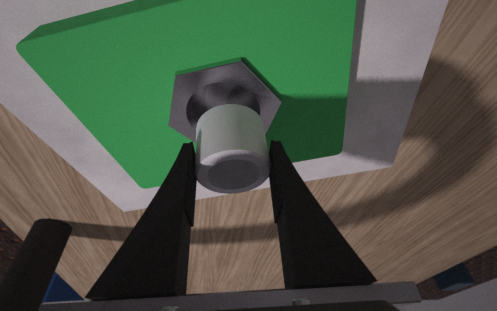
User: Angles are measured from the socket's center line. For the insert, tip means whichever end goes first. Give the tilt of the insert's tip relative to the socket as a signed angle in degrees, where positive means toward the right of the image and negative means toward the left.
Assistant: -3°
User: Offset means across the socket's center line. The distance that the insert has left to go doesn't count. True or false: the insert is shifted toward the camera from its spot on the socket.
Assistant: False
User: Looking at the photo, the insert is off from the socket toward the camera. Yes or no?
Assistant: No
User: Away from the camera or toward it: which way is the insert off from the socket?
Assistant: away
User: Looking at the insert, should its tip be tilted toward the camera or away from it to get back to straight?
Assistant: away
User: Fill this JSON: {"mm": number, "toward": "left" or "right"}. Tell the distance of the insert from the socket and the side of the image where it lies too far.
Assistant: {"mm": 3, "toward": "right"}
